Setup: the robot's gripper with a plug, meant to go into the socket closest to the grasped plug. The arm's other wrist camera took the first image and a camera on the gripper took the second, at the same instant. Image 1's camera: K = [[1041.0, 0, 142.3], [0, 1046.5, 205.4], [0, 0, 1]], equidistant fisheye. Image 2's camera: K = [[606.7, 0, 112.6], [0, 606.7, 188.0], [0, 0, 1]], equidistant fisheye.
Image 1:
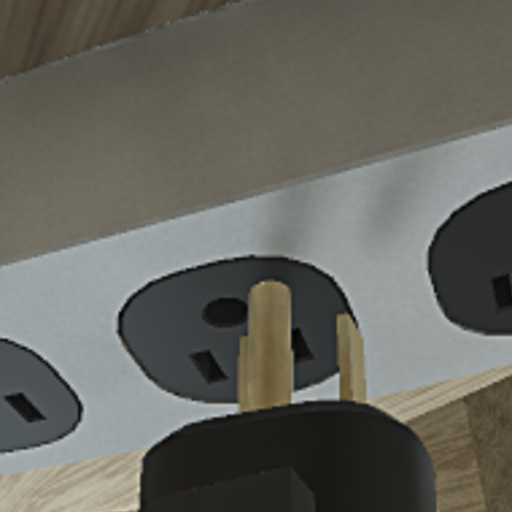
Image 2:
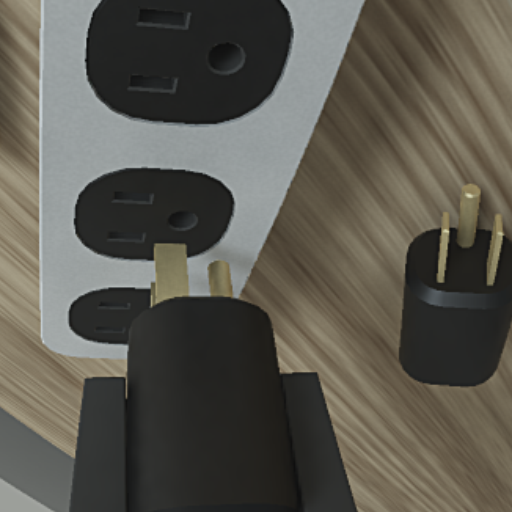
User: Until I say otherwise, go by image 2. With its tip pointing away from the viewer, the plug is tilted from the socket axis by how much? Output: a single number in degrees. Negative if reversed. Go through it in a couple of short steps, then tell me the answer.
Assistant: If it were straight, the plug would be seen about 56° from end-on
It's seen about 50° from end-on
Its back end leans 56 - 50 = 6° toward the viewer, so its tip points away from the viewer
Answer: 6
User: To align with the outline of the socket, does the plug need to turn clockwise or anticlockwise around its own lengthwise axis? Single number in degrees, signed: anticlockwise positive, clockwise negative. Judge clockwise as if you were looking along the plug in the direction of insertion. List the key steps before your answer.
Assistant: Across its tip, its midline runs from (152, 264) to (228, 265)
Matched to the socket, that would run from (153, 262) to (228, 267)
So it's rolled about 4° anticlockwise
Answer: -4
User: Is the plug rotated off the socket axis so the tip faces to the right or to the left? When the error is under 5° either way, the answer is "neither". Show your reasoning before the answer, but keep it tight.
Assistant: Tip at (191, 265)
50 mm back along its center line: (206, 491)
If it were straight, that would be at (210, 498)
The difference has a component of 4.1 px to the left
At about 5.89 px/mm, that's 4.1 / 5.89 = 0.7 mm
Its back end leans asin(0.7 / 50) = 1° that way, so its tip points to the right
Answer: neither
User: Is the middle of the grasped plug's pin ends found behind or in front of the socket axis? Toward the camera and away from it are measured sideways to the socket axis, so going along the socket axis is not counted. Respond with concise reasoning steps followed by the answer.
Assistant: Image 2: tip at (191, 265), socket at (154, 219)
Image 1: tip at (287, 314), socket at (240, 337)
Let g be the gap along the axis, d the offset away from image 2's camera, and s the offset to the right in image 2
s ≈ 7.0 mm
In image 2 it looks 10.2 mm out along the axis: 0.78 g + 0.63 d - 0.02 s = 10.2
In image 1 it looks -2.2 mm out along the axis: 0.82 g - 0.27 d - 0.5 s = -2.2
Solving: g = 5.0 mm, d = 10.3 mm
Answer: behind
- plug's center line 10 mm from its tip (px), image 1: (288, 388)
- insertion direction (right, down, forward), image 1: [0.00, -0.74, 0.67]
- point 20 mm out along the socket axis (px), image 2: (158, 303)
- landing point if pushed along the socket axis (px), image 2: (189, 246)
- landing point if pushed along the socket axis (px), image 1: (284, 282)
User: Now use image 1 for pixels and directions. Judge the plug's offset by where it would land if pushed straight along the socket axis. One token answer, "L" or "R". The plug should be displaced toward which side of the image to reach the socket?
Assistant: L
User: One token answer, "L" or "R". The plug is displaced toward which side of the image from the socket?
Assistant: R
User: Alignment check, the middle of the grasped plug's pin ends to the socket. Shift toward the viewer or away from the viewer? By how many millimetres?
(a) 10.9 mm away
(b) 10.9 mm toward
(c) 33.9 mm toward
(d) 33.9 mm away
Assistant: a
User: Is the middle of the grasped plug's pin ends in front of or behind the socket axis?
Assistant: in front
